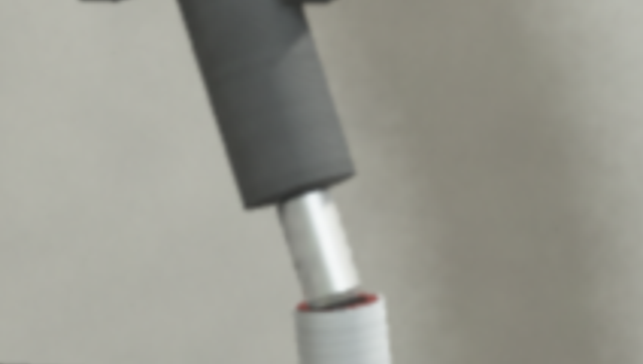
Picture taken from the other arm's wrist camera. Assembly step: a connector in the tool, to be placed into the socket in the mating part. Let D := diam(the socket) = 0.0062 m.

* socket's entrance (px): [337, 302]
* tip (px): [335, 302]
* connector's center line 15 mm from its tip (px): [287, 151]
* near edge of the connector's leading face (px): [334, 302]
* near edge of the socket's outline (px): [338, 308]
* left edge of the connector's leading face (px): [316, 308]
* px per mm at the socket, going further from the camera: 2.0
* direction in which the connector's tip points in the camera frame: [0.31, 0.95, 0.05]

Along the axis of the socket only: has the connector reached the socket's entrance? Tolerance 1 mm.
yes

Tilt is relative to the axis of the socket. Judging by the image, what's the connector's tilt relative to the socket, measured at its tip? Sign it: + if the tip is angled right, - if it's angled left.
11.5°

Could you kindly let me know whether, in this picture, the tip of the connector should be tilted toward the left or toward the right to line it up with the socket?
The tip should be tilted toward the left.

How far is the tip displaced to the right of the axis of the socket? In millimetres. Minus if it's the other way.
-0.2

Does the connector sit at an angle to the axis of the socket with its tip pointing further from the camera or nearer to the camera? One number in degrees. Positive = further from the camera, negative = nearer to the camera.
-12.9

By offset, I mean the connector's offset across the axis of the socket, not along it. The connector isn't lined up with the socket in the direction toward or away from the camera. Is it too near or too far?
Too near

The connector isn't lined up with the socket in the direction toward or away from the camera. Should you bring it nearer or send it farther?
Farther
